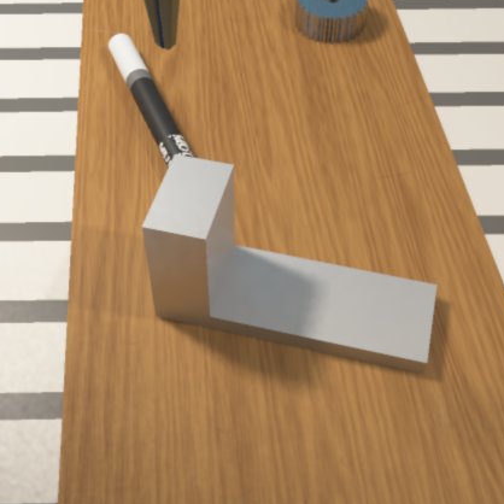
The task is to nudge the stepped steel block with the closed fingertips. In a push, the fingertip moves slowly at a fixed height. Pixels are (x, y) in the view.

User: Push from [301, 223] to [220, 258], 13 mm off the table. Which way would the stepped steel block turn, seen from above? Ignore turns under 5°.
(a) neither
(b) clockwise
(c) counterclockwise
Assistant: c

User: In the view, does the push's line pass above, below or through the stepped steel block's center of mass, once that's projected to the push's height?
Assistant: Above it

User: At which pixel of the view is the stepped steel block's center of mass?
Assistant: [239, 265]

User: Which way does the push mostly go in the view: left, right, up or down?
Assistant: left
